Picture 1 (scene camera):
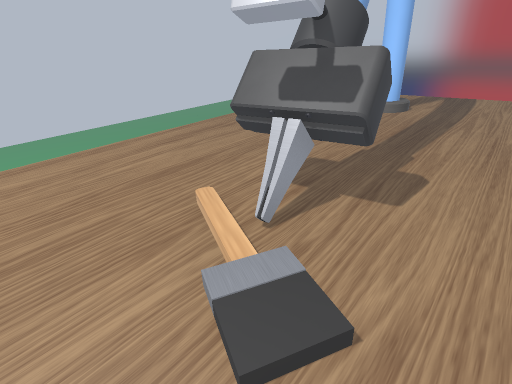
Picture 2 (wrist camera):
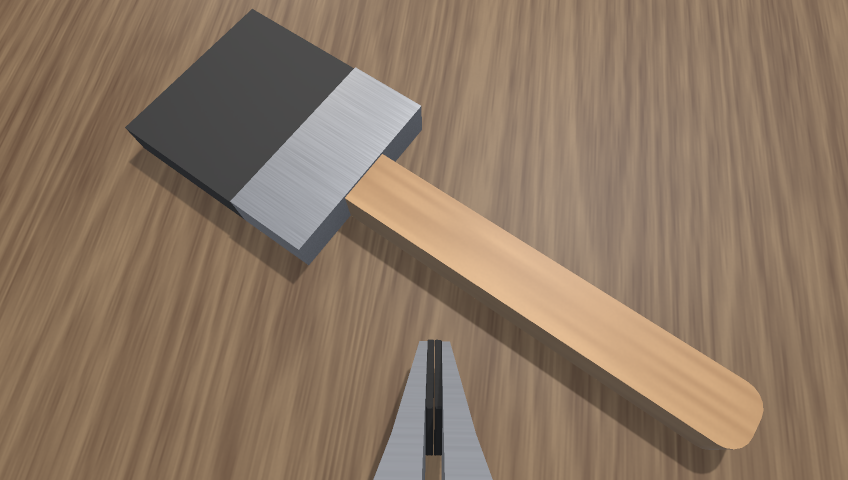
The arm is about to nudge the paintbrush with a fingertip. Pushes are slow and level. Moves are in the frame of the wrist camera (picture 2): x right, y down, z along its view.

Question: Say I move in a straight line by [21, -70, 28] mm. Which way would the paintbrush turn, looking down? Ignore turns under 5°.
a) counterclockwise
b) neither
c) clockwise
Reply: a
